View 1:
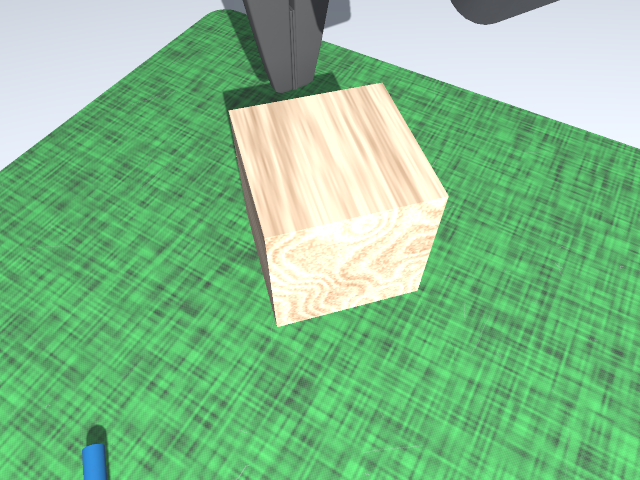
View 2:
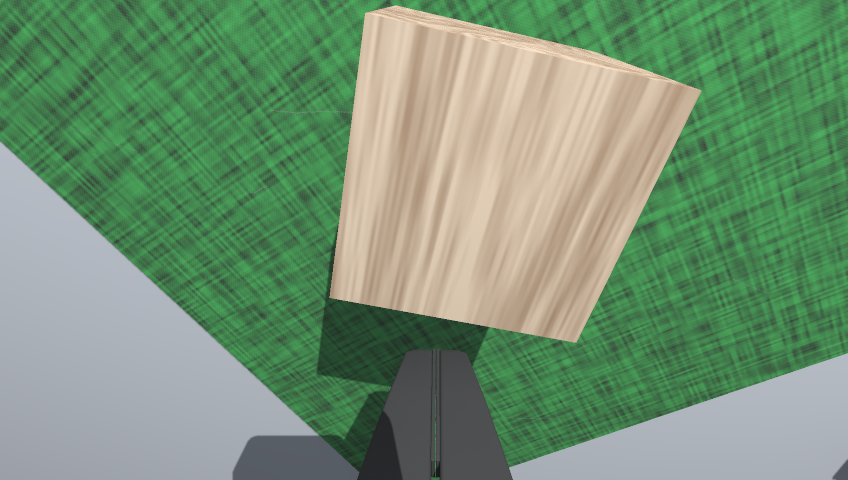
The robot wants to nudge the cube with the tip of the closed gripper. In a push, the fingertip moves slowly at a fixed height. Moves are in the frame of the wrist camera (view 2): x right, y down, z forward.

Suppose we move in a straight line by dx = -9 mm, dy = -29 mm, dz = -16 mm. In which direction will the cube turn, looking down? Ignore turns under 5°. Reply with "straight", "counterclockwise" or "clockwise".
clockwise
